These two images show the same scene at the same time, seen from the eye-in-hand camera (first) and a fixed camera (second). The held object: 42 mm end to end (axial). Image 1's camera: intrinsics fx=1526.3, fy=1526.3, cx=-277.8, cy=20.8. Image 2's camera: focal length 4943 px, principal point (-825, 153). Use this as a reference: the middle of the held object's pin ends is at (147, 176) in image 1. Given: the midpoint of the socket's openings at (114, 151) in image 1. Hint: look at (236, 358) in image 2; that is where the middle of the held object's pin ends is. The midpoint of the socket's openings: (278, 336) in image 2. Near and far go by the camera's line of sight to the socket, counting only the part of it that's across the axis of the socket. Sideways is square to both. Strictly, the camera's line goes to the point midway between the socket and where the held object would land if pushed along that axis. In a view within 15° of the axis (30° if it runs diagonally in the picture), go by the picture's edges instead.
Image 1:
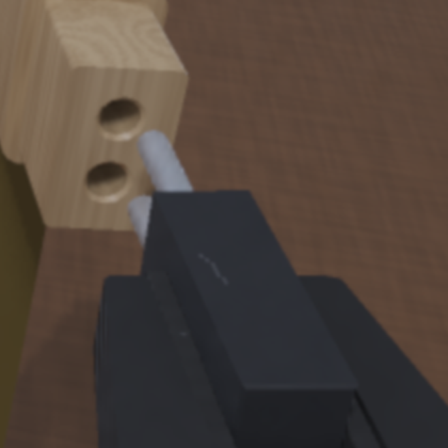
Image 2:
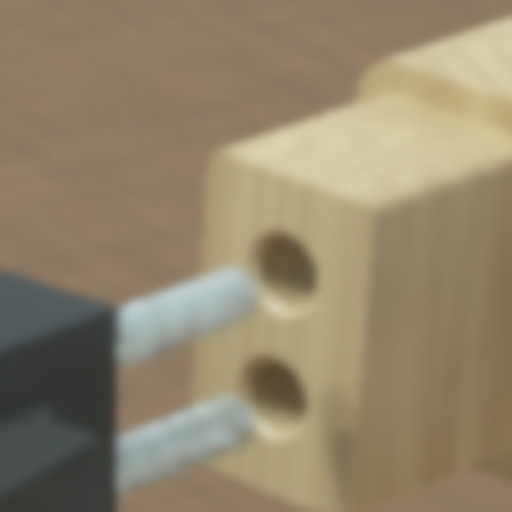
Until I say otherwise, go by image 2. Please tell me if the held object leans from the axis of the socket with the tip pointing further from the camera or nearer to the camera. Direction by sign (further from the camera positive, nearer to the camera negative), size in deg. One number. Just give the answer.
0

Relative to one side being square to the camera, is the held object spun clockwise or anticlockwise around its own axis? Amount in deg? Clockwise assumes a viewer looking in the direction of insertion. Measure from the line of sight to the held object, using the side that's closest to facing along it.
Clockwise, 31°

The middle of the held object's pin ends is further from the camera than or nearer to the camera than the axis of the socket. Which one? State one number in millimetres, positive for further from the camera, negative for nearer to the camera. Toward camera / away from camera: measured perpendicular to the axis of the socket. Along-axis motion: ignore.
-2.0

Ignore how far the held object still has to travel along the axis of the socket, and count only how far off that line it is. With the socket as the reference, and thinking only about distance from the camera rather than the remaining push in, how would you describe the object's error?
Closer to the camera than the target

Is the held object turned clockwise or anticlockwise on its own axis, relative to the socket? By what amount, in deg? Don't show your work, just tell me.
Anticlockwise, 4°

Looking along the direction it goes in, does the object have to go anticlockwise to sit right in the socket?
No

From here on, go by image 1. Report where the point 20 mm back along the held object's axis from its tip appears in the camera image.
(202, 295)

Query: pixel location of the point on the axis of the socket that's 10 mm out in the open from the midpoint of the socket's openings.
(136, 203)

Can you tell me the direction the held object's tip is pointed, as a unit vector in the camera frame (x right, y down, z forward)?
[-0.01, -0.46, 0.89]

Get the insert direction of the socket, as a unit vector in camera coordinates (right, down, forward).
[0.00, -0.46, 0.89]

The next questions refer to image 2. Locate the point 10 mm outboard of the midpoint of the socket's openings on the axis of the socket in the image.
(165, 378)

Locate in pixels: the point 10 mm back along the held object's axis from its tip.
(121, 402)

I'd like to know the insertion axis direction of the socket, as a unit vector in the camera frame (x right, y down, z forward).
[0.79, -0.23, 0.57]

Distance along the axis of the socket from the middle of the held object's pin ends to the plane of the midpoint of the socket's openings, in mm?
6.1 mm

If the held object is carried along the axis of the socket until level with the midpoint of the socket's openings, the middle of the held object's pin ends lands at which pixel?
(304, 333)

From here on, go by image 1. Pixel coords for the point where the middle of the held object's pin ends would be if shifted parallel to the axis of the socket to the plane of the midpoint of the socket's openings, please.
(133, 145)

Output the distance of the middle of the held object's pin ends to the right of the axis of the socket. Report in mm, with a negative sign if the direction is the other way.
+2.1

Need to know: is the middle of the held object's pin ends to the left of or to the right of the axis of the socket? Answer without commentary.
Right
